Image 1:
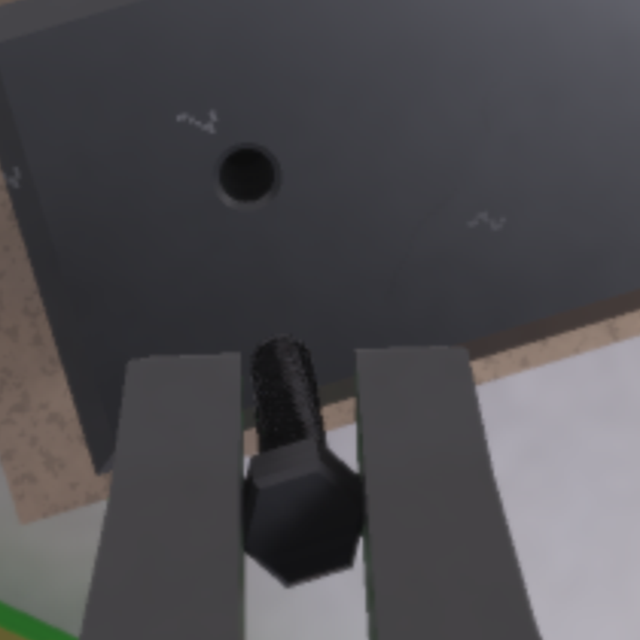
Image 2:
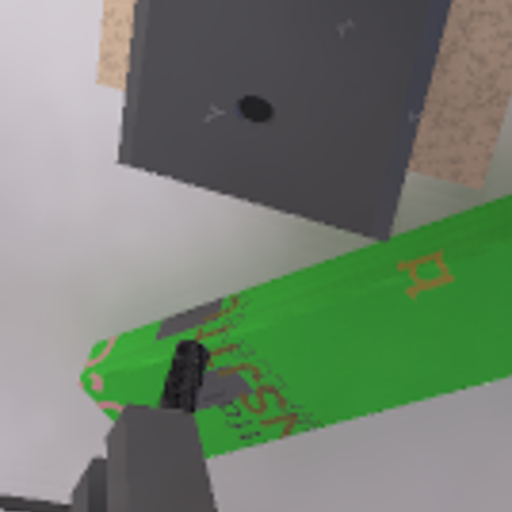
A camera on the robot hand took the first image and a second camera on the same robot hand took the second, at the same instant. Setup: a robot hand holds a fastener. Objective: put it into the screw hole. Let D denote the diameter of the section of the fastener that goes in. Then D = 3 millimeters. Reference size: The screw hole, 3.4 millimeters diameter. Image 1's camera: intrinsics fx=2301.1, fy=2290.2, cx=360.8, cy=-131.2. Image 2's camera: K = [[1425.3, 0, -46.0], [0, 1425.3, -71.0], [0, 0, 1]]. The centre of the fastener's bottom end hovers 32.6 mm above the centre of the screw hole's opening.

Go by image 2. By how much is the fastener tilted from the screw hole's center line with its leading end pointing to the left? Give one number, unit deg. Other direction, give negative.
2.3
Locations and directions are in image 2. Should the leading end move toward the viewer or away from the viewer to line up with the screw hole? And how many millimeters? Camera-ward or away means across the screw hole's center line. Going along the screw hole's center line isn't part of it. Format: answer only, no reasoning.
away, 0.4 mm
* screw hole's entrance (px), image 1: (247,176)
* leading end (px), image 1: (281,362)
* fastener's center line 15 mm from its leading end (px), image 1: (297,483)
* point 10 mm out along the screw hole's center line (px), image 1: (252,213)
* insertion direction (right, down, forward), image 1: [-0.08, -0.08, 0.99]
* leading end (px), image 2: (193,350)
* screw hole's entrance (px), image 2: (254,112)
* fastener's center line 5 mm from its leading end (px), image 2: (179,396)
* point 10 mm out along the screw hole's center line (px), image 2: (231,174)
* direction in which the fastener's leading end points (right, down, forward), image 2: [0.35, -0.53, 0.77]
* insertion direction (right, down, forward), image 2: [0.39, -0.51, 0.77]
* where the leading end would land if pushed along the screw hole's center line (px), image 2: (275,116)
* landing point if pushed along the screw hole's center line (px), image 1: (258,208)
